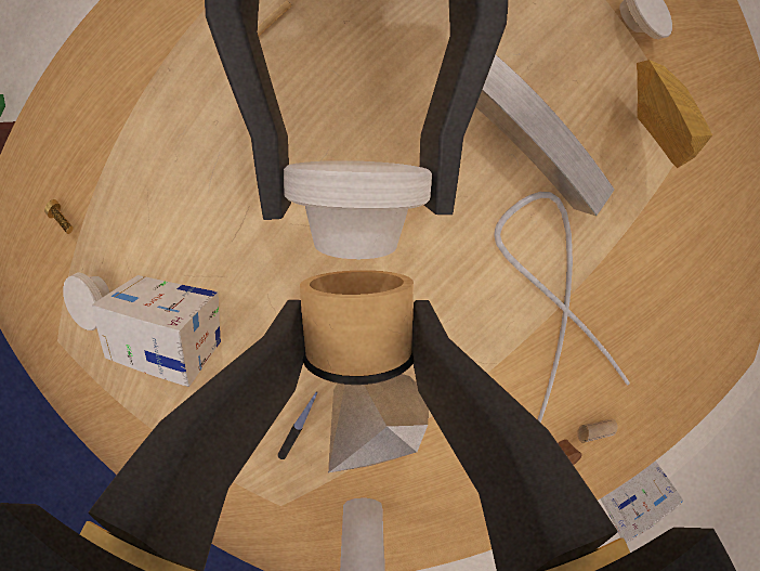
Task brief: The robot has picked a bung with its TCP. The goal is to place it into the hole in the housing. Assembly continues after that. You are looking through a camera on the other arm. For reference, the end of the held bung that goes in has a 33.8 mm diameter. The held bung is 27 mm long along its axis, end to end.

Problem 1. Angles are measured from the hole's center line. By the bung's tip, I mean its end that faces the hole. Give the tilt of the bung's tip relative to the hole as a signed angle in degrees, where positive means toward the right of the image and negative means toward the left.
-3.0°

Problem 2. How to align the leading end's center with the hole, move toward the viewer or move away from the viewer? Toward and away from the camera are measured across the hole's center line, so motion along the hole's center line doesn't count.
Away

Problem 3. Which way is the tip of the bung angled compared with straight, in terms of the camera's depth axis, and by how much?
Away from the camera, 12.1°

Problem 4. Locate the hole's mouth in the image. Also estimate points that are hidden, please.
(356, 281)

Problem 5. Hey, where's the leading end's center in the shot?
(355, 244)

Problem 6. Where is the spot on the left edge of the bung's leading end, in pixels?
(314, 243)

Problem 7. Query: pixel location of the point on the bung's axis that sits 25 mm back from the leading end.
(357, 171)

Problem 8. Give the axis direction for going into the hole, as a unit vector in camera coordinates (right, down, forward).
[0.02, 0.98, 0.21]

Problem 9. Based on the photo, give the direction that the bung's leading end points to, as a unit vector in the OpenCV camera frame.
[-0.04, 0.91, 0.41]

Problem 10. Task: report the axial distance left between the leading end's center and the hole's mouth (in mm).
14.0 mm

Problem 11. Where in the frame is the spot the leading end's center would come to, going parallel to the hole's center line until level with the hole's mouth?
(356, 283)
